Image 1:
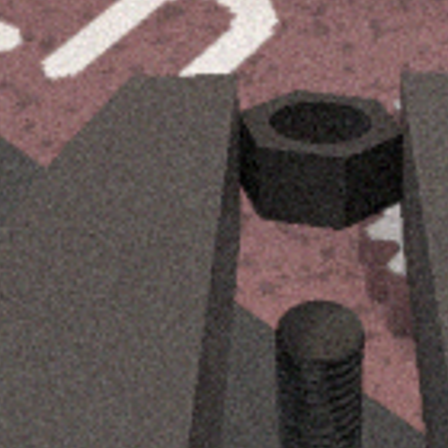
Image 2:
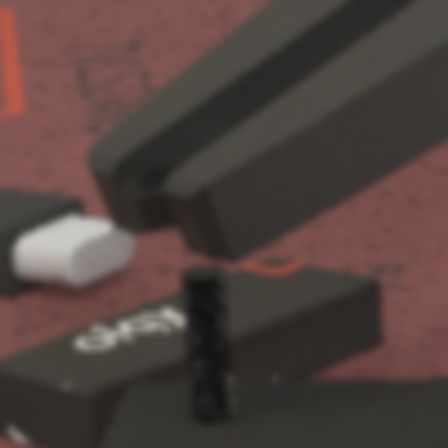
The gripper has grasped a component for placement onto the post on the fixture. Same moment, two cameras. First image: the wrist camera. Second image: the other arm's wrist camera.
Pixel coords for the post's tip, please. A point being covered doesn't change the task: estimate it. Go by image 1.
(319, 328)
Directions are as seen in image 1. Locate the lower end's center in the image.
(318, 194)
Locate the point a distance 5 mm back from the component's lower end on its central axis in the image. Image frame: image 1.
(320, 123)
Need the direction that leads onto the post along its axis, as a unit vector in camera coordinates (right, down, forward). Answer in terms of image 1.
[0.00, 0.89, 0.46]
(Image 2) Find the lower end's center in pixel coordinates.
(173, 214)
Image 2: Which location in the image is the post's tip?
(201, 270)
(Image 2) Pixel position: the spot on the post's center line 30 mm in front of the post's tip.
(185, 33)
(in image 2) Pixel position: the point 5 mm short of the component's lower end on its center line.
(162, 178)
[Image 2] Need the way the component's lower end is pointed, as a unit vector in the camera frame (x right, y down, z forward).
[0.32, 0.87, 0.37]
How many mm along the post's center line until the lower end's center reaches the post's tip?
8.1 mm
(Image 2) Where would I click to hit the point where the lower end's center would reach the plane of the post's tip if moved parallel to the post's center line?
(178, 277)
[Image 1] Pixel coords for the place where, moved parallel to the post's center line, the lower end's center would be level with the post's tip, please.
(318, 289)
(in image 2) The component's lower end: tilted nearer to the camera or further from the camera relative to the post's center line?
further
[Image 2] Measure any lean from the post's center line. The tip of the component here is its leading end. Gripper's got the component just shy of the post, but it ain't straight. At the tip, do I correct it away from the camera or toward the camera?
Toward
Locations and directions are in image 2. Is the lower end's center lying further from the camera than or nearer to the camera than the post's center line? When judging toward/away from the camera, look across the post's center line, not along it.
nearer
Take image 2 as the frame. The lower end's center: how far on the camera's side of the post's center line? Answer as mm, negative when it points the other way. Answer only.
+2.2
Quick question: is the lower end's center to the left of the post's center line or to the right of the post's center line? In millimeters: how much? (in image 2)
2.9 mm left
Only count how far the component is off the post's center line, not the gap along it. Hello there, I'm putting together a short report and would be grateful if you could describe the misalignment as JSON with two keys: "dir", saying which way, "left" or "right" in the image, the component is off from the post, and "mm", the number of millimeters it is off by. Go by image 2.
{"dir": "left", "mm": 2.9}
